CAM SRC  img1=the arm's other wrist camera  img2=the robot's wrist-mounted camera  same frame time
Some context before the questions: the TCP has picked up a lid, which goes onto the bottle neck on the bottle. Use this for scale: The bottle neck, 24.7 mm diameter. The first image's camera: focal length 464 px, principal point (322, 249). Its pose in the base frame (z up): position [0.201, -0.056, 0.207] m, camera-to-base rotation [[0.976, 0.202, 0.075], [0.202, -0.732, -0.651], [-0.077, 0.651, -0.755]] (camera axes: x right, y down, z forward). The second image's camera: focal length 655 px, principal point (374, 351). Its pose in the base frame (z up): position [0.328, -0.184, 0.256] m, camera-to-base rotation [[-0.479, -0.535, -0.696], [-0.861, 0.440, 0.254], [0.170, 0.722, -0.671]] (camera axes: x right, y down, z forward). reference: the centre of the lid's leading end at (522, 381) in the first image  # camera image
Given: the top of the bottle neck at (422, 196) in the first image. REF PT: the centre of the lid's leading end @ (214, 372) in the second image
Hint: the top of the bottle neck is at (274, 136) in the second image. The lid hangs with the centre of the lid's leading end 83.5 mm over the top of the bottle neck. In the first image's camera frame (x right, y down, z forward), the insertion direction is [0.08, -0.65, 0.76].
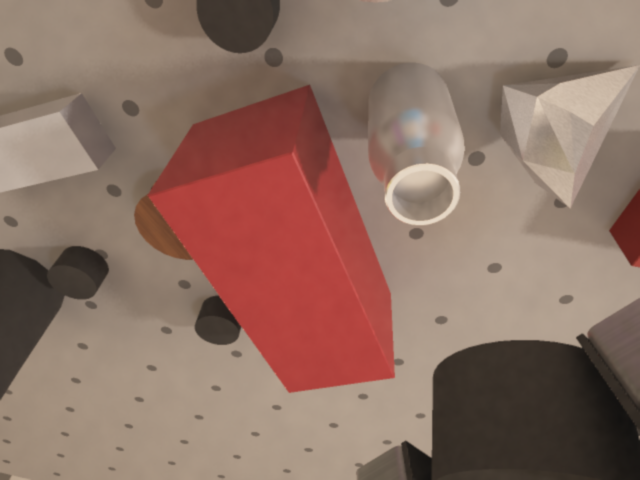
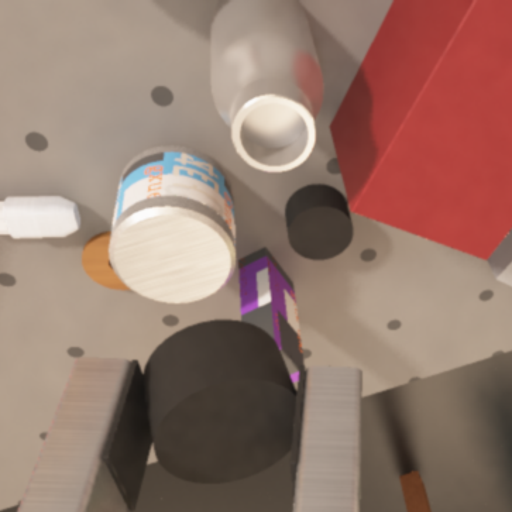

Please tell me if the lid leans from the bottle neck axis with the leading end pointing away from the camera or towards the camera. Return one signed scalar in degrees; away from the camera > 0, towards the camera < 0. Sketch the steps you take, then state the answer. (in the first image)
Leading end at (522, 381)
10 mm back along its center line: (528, 442)
If it were straight, that would be at (538, 438)
The difference has a component of 4.6 px away from the camera
At about 3.17 px/mm, that's 4.6 / 3.17 = 1.5 mm
Its rear end leans asin(1.5 / 10) = 9° that way, so its leading end points towards the camera
=> -9
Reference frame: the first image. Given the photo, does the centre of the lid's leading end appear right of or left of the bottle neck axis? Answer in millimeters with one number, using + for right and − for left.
12.9
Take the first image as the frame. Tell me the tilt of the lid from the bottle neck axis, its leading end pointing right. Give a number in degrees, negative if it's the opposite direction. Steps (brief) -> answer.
Leading end at (522, 381)
10 mm back along its center line: (528, 442)
If it were straight, that would be at (538, 438)
The difference has a component of 9.5 px left
At about 6.93 px/mm, that's 9.5 / 6.93 = 1.4 mm
Its rear end leans asin(1.4 / 10) = 8° that way, so its leading end points right
=> 8
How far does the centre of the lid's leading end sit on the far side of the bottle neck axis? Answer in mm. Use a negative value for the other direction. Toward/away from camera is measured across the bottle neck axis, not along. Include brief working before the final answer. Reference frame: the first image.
The first image: leading end at (522, 381), bottle neck at (422, 196)
The second image: leading end at (214, 372), bottle neck at (274, 136)
Let g be the gap along the axis, d the offset away from the first image's camera, and s the offset to the right in the first image
s ≈ 12.9 mm
In the first image it looks 33.5 mm out along the axis: 0.57 g + 0.82 d - 0.06 s = 33.5
In the second image it looks 46.4 mm out along the axis: 0.48 g - 0.75 d - 0.45 s = 46.4
Solving: g = 83.4 mm, d = -16.2 mm
=> -16.2
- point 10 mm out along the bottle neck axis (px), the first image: (425, 214)
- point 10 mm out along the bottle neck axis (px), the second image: (277, 153)
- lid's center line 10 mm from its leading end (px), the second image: (223, 405)
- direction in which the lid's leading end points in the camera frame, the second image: [-0.36, -0.65, 0.68]
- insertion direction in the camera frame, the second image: [-0.17, -0.72, 0.67]
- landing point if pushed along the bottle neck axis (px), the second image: (212, 165)
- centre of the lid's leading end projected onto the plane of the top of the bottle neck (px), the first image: (454, 144)
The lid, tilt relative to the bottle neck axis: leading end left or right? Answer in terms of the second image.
left
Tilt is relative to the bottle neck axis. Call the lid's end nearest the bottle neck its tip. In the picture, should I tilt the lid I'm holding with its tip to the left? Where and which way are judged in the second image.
No
